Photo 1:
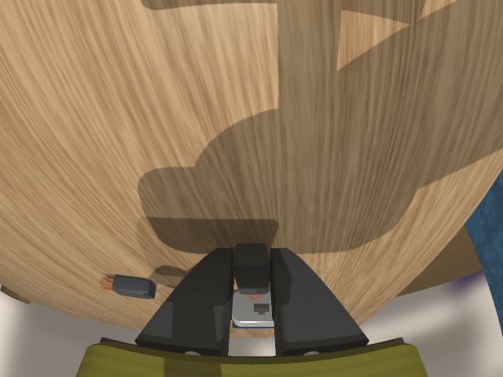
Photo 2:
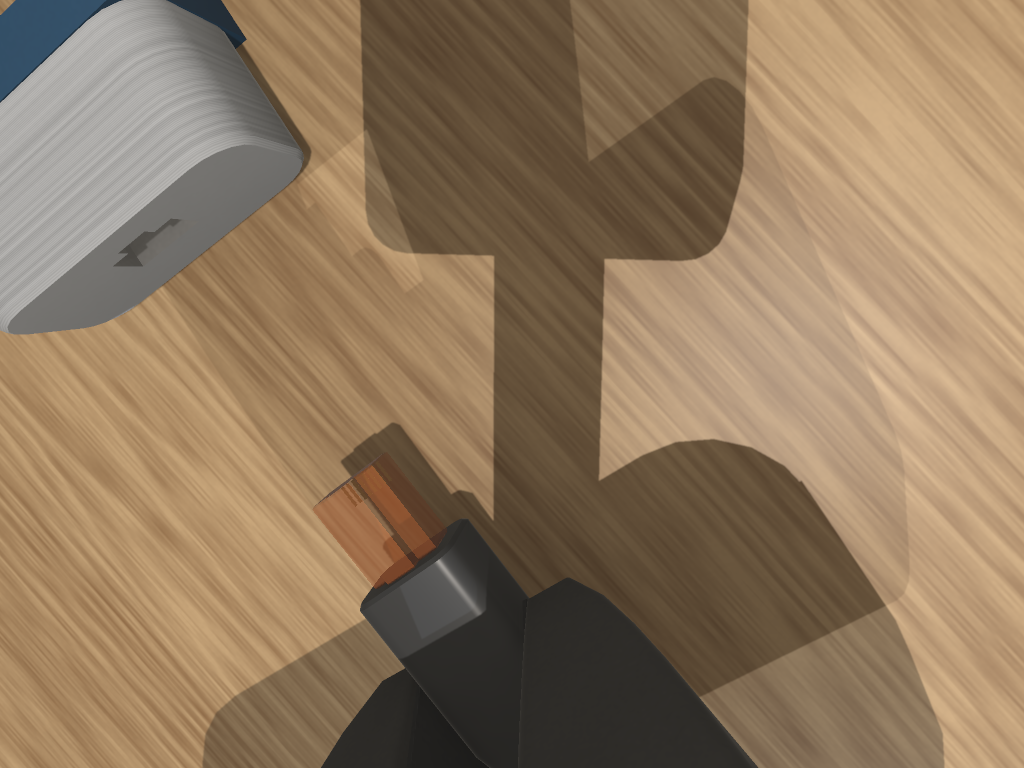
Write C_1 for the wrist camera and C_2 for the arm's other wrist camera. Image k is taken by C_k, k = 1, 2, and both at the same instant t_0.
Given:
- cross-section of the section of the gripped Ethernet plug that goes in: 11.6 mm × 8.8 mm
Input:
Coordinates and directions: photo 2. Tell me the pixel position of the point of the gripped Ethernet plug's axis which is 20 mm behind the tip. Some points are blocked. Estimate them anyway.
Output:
(433, 586)

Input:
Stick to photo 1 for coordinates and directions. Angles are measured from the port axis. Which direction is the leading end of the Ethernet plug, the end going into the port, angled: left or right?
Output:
right

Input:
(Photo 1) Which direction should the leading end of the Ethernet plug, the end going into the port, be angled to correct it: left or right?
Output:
left

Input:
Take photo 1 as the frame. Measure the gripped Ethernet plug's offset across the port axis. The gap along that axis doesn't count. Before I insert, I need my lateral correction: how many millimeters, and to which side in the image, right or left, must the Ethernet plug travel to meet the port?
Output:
5.5 mm, right

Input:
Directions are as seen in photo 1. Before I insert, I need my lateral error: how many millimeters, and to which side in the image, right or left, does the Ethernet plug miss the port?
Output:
5.5 mm, left

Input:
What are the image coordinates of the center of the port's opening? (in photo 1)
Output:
(261, 307)

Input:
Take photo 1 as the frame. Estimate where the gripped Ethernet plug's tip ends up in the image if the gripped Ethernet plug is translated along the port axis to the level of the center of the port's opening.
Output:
(254, 308)

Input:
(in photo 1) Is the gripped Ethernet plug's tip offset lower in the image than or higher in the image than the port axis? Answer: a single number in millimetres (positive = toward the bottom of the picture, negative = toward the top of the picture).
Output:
0.8

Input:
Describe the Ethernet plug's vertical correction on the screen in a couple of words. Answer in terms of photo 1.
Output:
Move it up

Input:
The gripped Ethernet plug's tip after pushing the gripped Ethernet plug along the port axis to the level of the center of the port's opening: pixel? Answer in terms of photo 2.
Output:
(179, 221)

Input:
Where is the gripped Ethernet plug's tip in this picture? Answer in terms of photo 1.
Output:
(255, 292)

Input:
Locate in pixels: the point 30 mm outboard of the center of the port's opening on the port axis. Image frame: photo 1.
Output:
(262, 297)

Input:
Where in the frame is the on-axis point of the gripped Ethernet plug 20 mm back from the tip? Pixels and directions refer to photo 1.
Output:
(253, 279)

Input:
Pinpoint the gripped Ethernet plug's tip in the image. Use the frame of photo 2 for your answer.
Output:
(349, 479)

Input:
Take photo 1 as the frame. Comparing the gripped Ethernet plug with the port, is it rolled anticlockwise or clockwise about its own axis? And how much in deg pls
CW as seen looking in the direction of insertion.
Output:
0 deg

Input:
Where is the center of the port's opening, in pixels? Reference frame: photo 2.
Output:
(156, 243)

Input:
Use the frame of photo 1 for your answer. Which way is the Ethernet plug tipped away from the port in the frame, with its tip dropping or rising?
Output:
dropping

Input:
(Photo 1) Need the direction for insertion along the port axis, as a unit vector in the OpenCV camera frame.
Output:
[0.00, 0.68, 0.73]

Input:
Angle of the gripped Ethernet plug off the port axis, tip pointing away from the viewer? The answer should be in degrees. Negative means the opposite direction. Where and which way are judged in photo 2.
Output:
-2

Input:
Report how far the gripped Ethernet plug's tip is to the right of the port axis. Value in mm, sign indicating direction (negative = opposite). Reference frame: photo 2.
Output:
4.5

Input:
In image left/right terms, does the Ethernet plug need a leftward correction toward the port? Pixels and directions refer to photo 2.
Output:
Yes
